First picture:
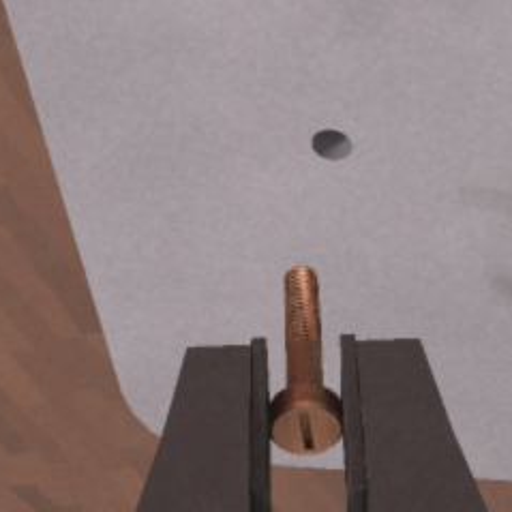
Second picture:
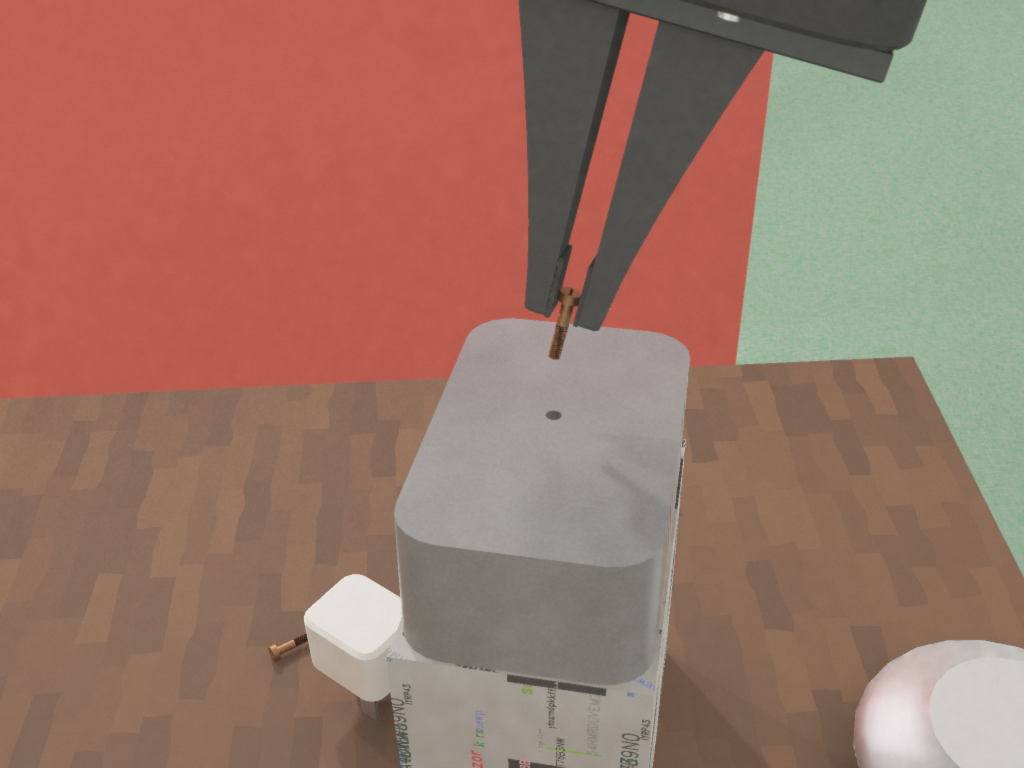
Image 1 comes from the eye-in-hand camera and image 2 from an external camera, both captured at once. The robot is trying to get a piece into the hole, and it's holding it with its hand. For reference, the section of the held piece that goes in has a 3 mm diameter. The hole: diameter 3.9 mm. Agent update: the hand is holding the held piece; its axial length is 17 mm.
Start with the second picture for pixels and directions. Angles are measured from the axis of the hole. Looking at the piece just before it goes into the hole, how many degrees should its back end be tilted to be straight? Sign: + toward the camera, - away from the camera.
+5°
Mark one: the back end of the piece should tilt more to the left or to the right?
left
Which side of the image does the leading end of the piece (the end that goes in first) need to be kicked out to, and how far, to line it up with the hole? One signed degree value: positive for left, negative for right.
-12°
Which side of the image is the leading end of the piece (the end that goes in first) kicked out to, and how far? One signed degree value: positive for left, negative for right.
12°
